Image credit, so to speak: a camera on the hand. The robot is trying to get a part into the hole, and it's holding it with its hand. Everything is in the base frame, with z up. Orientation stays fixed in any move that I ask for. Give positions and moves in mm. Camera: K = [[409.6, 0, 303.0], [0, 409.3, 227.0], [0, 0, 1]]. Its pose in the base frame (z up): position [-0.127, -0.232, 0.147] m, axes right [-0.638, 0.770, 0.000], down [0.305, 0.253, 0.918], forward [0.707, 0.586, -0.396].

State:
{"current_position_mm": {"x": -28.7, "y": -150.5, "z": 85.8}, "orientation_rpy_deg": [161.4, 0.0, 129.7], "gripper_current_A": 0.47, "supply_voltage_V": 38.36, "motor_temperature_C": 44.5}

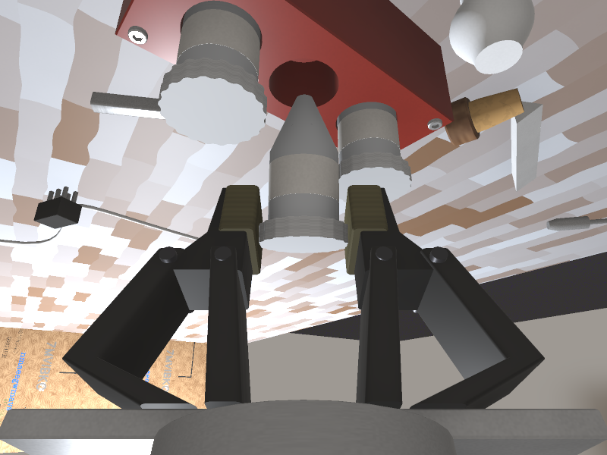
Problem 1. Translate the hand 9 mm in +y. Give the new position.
{"x": -28.7, "y": -141.5, "z": 85.8}
